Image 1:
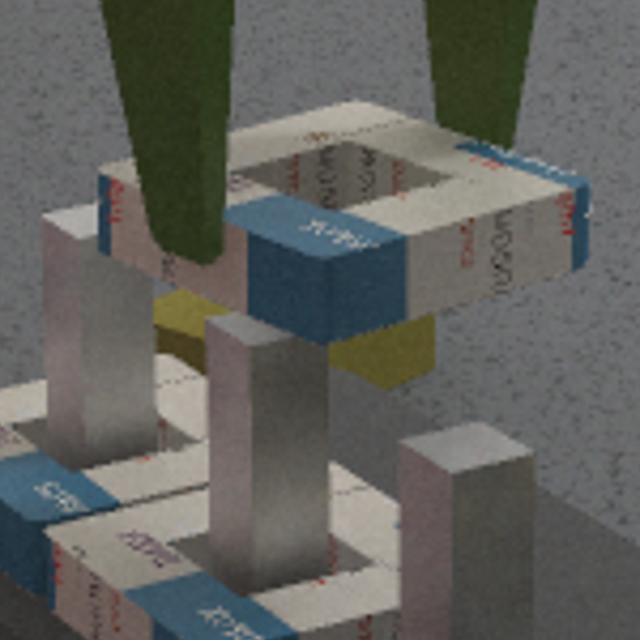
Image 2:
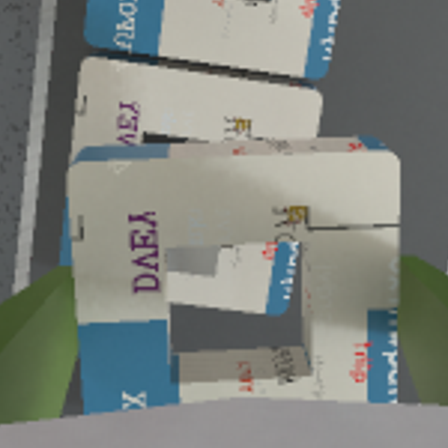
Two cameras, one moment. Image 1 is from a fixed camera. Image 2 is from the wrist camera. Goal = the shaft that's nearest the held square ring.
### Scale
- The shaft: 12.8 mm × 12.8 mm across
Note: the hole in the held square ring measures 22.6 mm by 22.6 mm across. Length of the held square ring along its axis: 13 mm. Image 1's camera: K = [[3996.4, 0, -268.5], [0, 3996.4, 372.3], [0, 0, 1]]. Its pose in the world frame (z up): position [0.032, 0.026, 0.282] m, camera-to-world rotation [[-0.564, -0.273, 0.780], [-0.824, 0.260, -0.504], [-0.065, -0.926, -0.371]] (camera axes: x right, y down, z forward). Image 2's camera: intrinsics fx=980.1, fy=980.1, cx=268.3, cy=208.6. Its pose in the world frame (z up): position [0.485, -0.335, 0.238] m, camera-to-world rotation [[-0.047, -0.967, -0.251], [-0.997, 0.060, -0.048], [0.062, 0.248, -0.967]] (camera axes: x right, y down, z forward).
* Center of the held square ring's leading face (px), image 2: (235, 287)
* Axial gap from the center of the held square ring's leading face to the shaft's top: 9.5 mm
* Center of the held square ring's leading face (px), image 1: (340, 258)
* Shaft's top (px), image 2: (184, 238)
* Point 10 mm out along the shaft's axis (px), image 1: (265, 258)
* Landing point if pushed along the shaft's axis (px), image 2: (234, 270)
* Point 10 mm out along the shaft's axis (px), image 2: (183, 255)
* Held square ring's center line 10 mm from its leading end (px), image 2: (238, 307)
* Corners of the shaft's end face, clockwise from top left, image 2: (152, 198), (225, 208), (215, 277), (143, 268)

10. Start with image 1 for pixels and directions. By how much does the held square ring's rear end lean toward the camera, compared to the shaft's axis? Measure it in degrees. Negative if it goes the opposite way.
-1

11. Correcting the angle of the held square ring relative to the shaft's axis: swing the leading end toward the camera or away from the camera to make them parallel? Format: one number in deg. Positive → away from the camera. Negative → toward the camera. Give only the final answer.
1
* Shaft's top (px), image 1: (266, 323)
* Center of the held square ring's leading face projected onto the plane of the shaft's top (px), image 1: (340, 320)

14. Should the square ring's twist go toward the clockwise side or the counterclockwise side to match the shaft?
clockwise

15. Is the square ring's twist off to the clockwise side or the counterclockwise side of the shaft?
counterclockwise
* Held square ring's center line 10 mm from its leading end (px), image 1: (340, 192)
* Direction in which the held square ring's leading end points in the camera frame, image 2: [-0.08, -0.25, 0.96]

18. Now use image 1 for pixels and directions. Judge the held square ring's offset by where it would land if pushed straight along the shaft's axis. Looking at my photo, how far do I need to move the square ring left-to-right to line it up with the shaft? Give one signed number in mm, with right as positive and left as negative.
-10.5 mm

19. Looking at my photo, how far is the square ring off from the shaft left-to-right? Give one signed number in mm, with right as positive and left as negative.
+10.5 mm

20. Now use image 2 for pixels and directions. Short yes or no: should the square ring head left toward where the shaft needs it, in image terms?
Yes

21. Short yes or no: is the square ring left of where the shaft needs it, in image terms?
No
